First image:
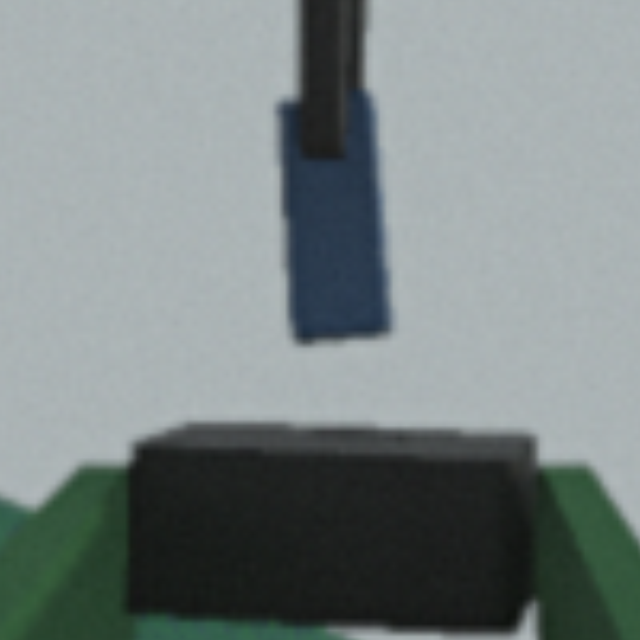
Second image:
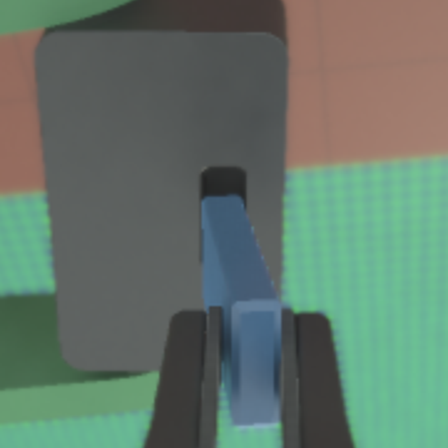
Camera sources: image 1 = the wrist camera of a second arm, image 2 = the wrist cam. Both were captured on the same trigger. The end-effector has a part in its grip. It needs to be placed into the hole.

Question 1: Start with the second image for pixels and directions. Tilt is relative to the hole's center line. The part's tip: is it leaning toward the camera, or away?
away

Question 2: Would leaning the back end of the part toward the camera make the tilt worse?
Yes

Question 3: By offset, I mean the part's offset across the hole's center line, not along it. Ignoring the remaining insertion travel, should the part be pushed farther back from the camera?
Yes.

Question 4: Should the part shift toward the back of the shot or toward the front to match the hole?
Toward the back

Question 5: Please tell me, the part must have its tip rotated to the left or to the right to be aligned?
To the right.

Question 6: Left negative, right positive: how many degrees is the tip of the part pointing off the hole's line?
-7°

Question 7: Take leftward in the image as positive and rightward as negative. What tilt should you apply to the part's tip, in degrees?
-7°
